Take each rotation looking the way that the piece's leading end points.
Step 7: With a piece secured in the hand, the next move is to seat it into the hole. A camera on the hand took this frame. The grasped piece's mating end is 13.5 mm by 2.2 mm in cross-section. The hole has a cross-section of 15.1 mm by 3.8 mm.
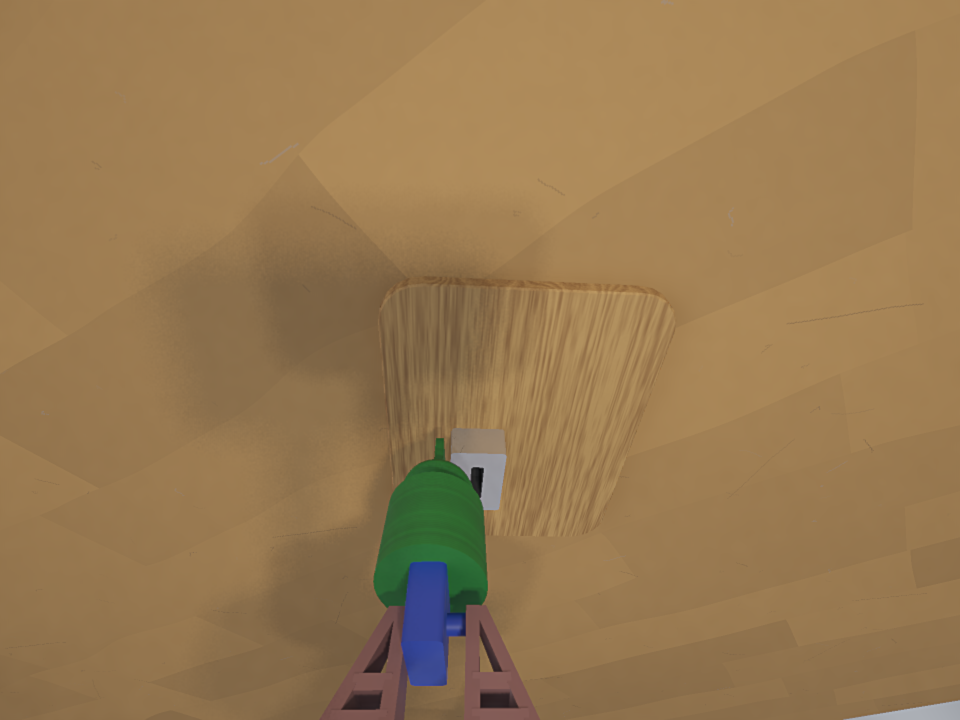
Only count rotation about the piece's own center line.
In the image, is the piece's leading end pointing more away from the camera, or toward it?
away
